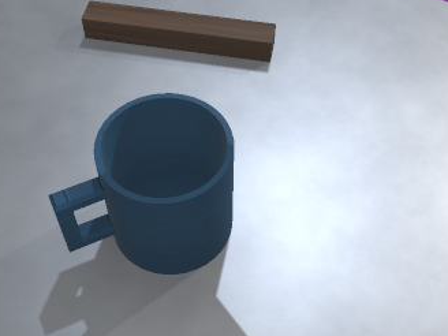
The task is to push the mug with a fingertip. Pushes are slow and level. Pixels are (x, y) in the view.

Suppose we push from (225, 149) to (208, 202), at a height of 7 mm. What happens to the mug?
It slides, and turns clockwise by about 20° (seen from above).
